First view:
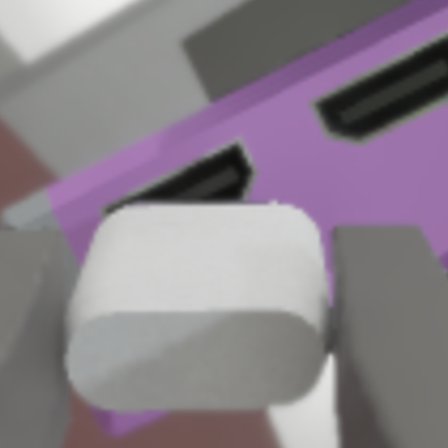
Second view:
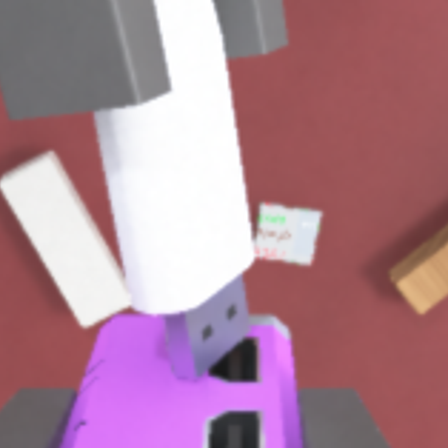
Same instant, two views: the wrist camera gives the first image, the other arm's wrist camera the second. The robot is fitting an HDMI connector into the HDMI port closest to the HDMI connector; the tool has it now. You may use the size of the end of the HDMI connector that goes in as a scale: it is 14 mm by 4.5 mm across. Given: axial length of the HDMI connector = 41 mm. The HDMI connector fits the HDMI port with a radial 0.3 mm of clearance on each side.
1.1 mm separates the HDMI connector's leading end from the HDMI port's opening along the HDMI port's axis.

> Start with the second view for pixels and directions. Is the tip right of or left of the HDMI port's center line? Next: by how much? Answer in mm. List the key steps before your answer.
Tip at (208, 355), HDMI port at (235, 359)
Gap along the axis ≈ 1.1 mm
Pushed straight in, it lands at (208, 363)
Its miss has a component of 26.7 px left
Scale that way ≈ 8.46 px/mm
Offset = 26.7 / 8.46 = 3.2 mm
Final answer: 3.2 mm left
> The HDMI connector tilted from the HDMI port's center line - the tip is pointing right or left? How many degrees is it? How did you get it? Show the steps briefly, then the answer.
Tip at (208, 355)
20 mm back along its center line: (179, 190)
If it were straight, that would be at (206, 187)
The difference has a component of 26.7 px left
At about 9.0 px/mm, that's 26.7 / 9.0 = 3.0 mm
Its rear end leans asin(3.0 / 20) = 9° that way, so its tip points right
Final answer: 9° right
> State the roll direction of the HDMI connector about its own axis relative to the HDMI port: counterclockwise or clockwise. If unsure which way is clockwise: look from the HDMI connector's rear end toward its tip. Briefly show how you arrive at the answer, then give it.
Across its tip, its midline runs from (191, 354) to (225, 356)
Matched to the HDMI port, that would run from (189, 357) to (227, 352)
So it's rolled about 27° clockwise
Final answer: Clockwise
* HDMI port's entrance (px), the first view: (183, 200)
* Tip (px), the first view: (209, 223)
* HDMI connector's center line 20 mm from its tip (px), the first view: (203, 280)
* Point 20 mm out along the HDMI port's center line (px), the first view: (152, 224)
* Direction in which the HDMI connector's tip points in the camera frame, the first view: [0.00, -0.16, 0.99]
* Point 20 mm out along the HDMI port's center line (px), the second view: (234, 193)
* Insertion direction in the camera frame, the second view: [0.00, 0.94, 0.34]
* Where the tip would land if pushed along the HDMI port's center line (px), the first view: (210, 222)
